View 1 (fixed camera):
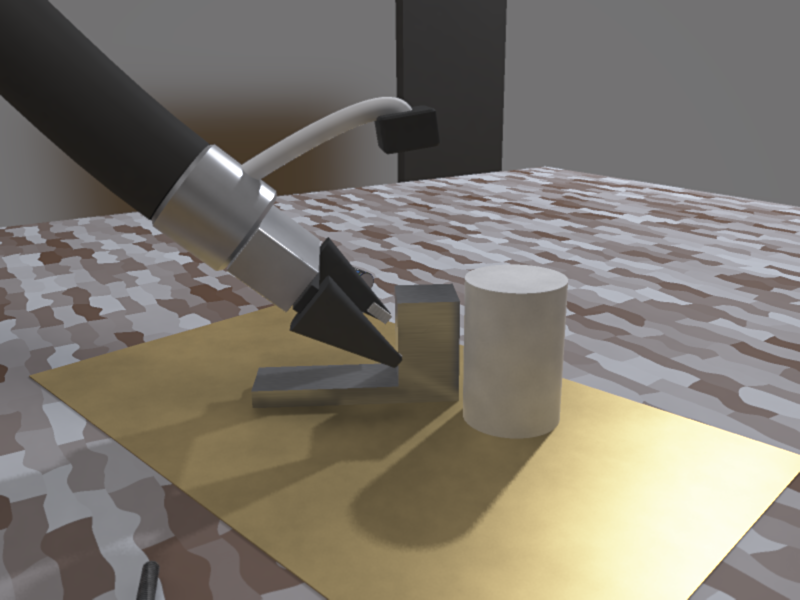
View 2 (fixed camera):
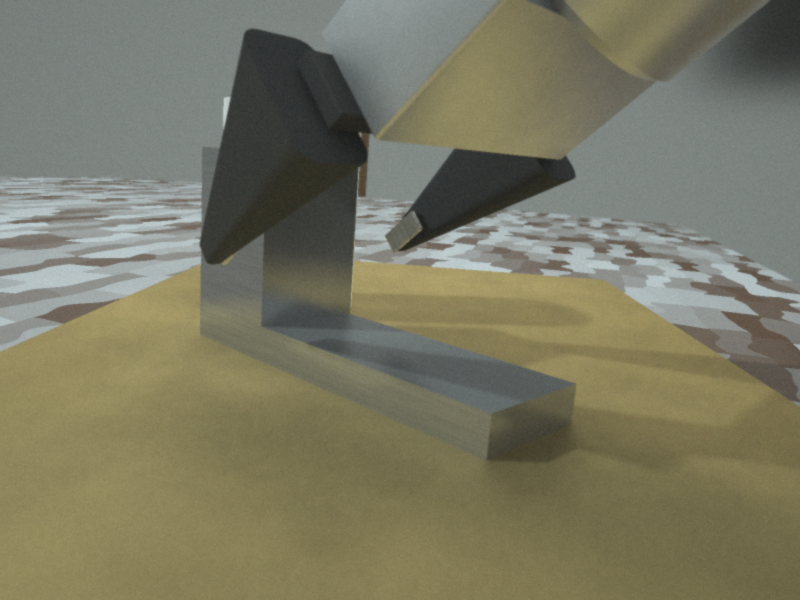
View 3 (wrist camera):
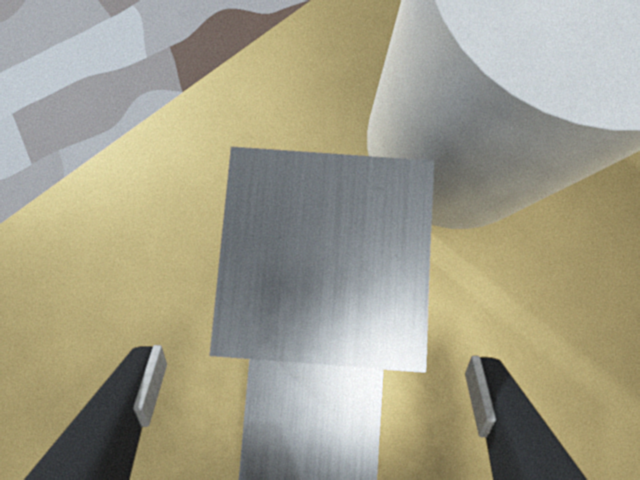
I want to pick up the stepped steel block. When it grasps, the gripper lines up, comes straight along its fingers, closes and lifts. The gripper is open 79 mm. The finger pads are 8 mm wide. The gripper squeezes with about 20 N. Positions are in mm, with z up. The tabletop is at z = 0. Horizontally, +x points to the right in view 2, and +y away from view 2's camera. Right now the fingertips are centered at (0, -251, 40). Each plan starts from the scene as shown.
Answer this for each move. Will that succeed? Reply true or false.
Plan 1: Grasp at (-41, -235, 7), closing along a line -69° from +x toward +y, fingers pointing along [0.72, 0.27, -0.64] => false
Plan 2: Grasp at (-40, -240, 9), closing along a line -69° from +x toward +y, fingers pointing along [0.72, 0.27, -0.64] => false
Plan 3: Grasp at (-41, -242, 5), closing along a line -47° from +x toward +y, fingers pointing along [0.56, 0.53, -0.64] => false
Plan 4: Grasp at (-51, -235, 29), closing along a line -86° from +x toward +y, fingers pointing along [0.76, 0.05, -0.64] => false
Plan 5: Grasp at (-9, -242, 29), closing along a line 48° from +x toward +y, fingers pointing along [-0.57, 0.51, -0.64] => true
